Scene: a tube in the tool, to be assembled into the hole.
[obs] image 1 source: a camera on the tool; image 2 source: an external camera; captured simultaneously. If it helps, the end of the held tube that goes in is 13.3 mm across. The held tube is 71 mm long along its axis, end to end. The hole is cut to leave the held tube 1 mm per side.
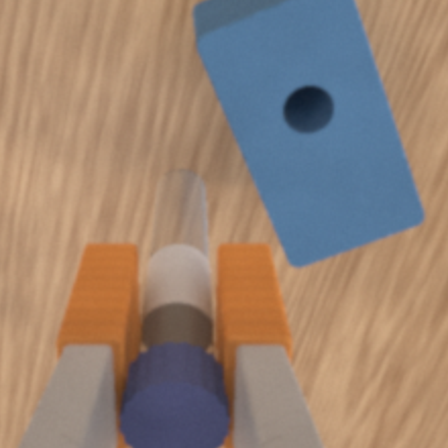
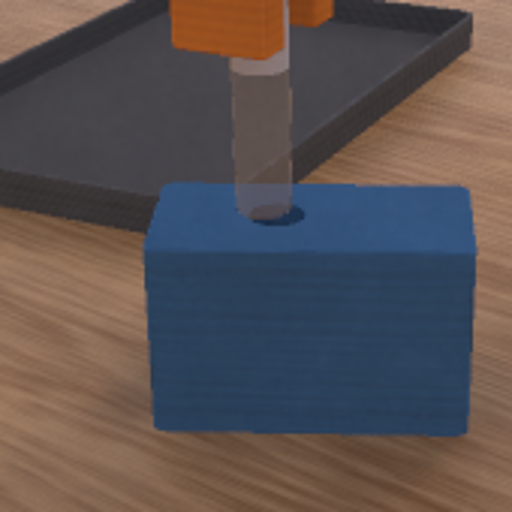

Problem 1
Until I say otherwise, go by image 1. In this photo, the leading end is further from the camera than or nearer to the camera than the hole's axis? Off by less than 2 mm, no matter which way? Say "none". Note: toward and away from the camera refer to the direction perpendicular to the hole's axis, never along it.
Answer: Further
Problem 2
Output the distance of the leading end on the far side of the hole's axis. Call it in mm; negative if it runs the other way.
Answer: 5
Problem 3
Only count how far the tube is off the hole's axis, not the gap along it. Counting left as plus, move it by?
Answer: -41 mm
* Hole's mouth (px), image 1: (308, 109)
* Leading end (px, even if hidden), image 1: (180, 189)
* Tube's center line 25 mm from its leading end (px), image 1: (179, 243)
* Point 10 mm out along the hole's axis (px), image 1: (316, 122)
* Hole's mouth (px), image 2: (276, 214)
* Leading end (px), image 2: (264, 209)
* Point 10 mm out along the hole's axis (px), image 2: (276, 179)
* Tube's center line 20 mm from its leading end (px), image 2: (261, 129)
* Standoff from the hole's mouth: 19 mm
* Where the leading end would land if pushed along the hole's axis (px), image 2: (265, 281)
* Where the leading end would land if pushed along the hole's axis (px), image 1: (180, 159)
